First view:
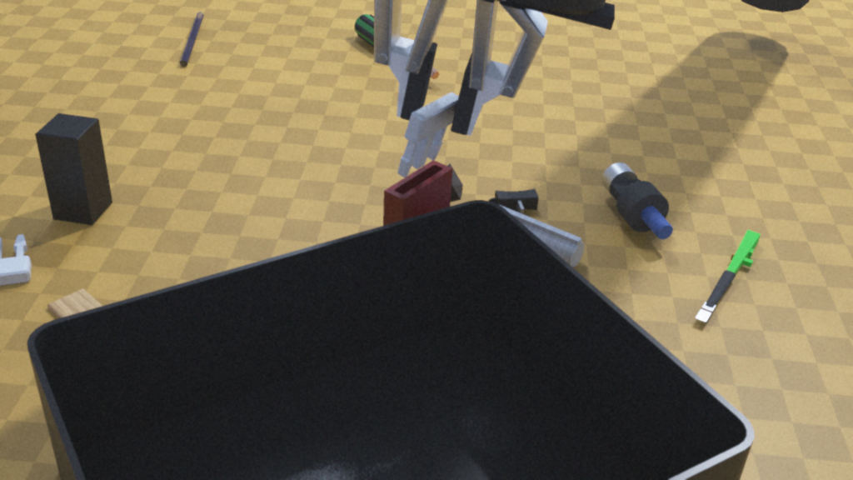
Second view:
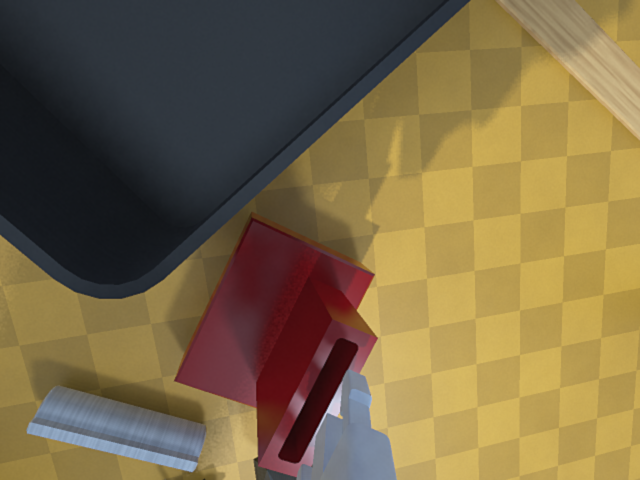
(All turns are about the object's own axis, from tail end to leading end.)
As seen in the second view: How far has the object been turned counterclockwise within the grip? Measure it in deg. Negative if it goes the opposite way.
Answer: -24
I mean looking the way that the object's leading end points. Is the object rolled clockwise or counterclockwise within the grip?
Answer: Clockwise
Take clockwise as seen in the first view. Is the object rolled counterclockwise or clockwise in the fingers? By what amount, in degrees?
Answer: Clockwise, 24°
